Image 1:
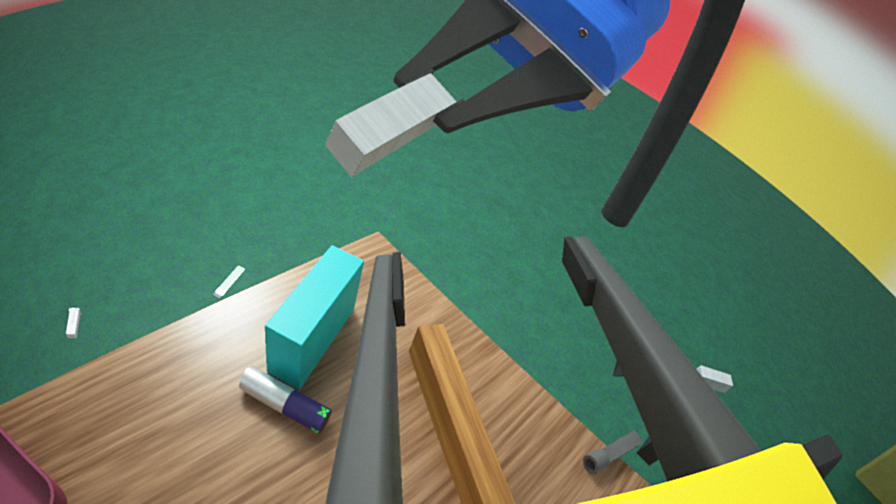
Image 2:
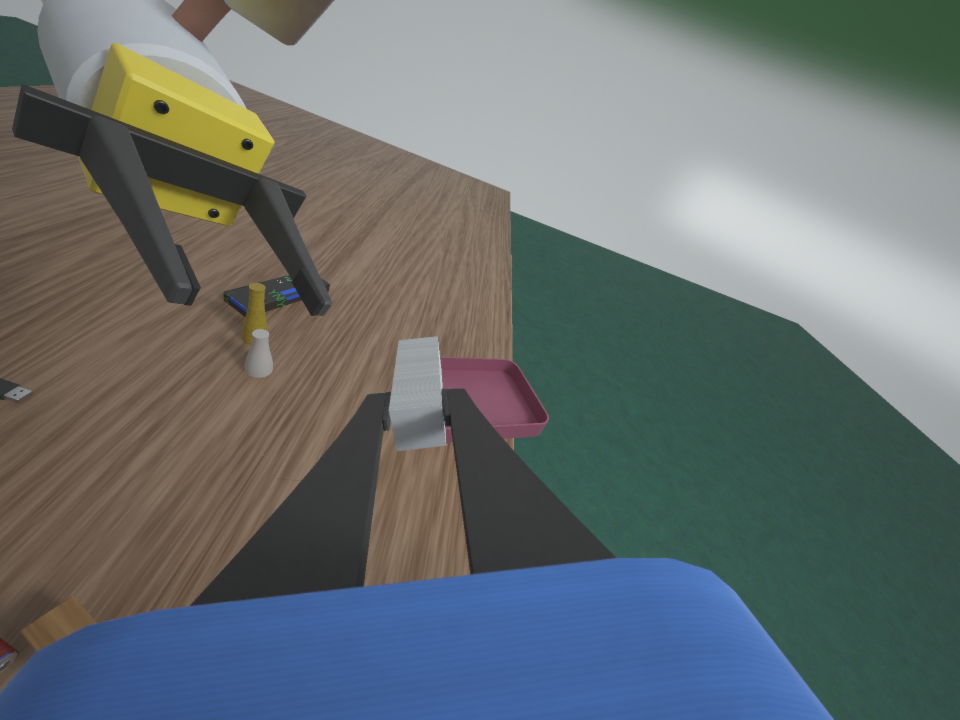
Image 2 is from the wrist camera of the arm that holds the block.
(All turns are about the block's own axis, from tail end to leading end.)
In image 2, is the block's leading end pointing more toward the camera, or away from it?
Away

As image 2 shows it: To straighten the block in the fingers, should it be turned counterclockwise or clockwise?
Clockwise

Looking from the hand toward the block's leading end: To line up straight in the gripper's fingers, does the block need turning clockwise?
Yes
